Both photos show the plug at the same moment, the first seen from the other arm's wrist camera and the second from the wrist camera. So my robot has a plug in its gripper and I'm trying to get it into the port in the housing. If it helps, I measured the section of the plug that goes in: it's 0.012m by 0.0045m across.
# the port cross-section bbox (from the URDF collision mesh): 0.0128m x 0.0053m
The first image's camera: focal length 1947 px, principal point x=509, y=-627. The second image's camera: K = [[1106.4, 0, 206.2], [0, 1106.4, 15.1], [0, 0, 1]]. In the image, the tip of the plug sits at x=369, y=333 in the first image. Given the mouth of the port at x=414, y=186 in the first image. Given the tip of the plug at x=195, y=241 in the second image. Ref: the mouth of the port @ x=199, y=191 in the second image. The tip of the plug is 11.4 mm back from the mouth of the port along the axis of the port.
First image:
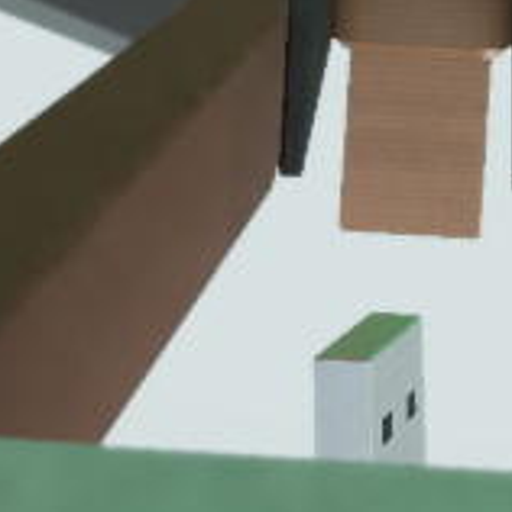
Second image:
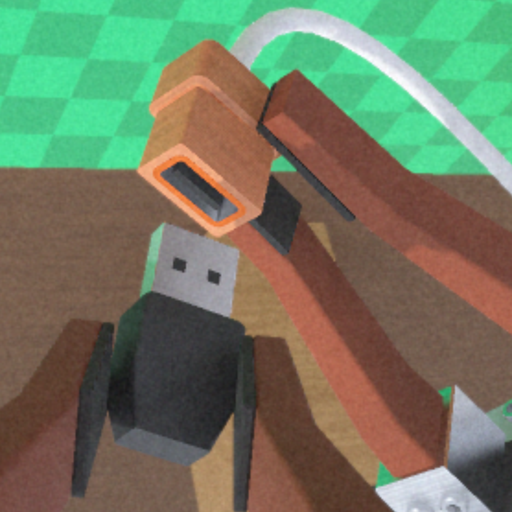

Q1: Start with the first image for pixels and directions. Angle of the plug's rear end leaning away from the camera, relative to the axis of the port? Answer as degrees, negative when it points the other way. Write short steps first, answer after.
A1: Tip at x=369, y=333
10 mm back along its center line: x=372, y=477
If it were straight, that would be at x=360, y=466
The difference has a component of 12.8 px nearer to the camera
At about 7.2 px/mm, that's 12.8 / 7.2 = 1.8 mm
Its rear end leans asin(1.8 / 10) = 10° that way, so its tip points further from the camera
=> -10
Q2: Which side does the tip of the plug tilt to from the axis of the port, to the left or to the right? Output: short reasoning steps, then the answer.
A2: Tip at x=369, y=333
10 mm back along its center line: x=372, y=477
If it were straight, that would be at x=360, y=466
The difference has a component of 13.1 px to the right
At about 13.3 px/mm, that's 13.1 / 13.3 = 1.0 mm
Its rear end leans asin(1.0 / 10) = 6° that way, so its tip points to the left
=> left
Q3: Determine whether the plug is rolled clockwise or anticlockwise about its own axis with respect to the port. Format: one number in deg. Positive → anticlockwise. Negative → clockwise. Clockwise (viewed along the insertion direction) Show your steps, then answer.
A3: Across its tip, its midline runs from x=341, y=332 to x=397, y=335
Matched to the port, that would run from x=339, y=335 to x=398, y=332
So it's rolled about 17° anticlockwise
=> 17
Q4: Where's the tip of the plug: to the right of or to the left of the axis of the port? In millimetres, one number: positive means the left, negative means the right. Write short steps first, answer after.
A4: Tip at x=369, y=333, port at x=414, y=186
Gap along the axis ≈ 11.4 mm
Pushed straight in, it lands at x=379, y=183
Its miss has a component of 35.4 px to the left
Scale that way ≈ 13.18 px/mm
Offset = 35.4 / 13.18 = 2.7 mm
=> 2.7
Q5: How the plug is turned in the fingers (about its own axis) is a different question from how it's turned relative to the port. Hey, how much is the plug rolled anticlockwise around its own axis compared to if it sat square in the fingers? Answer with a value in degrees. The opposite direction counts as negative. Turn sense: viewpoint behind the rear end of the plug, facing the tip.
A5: -23
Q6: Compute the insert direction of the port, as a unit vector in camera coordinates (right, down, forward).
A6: [0.06, -1.00, 0.03]
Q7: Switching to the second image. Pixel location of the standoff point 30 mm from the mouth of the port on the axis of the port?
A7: x=153, y=357
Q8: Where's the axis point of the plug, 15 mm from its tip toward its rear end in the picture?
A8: x=179, y=339
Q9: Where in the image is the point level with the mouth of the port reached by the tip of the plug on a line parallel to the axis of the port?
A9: x=211, y=184
